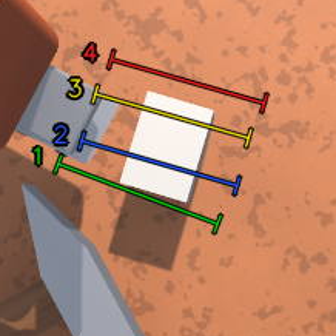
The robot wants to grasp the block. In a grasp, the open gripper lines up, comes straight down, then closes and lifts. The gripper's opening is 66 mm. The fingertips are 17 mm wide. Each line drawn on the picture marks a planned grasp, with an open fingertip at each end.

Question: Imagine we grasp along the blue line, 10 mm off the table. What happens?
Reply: It's held firmly, and lifts cleanly.
